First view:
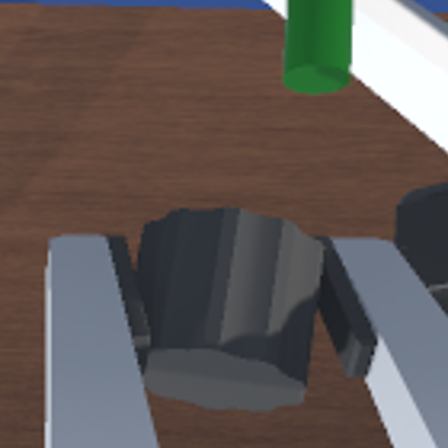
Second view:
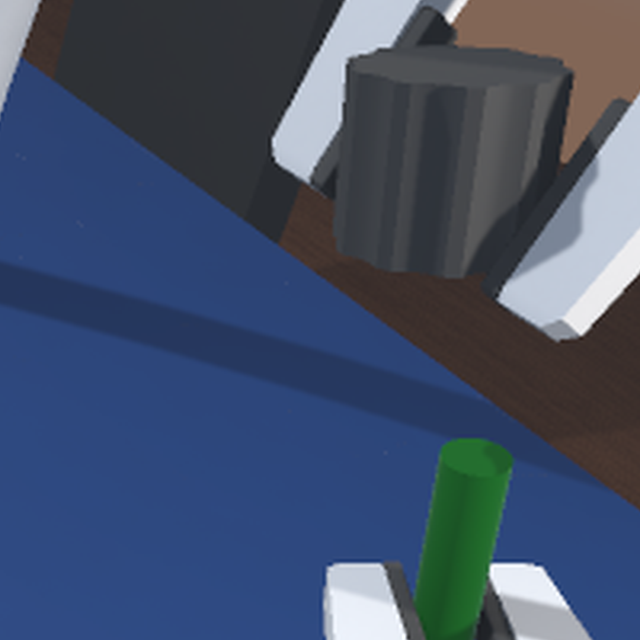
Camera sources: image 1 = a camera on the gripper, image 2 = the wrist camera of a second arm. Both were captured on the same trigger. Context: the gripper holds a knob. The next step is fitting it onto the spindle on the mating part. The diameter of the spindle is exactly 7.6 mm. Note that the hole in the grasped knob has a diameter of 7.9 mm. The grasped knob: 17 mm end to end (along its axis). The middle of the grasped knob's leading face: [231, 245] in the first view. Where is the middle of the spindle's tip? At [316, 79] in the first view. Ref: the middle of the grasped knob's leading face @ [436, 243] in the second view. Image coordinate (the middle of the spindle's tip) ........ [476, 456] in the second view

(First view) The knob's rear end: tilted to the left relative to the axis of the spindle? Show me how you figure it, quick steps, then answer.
Leading end at [231, 245]
10 mm back along its center line: [219, 324]
If it were straight, that would be at [225, 327]
The difference has a component of 6.7 px to the left
At about 9.16 px/mm, that's 6.7 / 9.16 = 0.7 mm
Its rear end leans asin(0.7 / 10) = 4° that way, so its leading end points to the right
Final answer: Yes

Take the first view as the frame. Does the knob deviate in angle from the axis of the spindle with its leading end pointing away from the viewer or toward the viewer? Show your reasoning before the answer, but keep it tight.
Leading end at [231, 245]
10 mm back along its center line: [219, 324]
If it were straight, that would be at [225, 327]
The difference has a component of 1.9 px toward the viewer
At about 2.53 px/mm, that's 1.9 / 2.53 = 0.8 mm
Its rear end leans asin(0.8 / 10) = 5° that way, so its leading end points away from the viewer
Final answer: Away
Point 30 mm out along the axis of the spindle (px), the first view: [304, 319]
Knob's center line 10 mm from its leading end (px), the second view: [449, 140]
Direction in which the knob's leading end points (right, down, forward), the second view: [0.01, 0.85, 0.52]
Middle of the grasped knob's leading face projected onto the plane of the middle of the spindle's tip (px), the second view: [405, 430]
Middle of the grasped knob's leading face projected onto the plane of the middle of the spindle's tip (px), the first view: [242, 79]
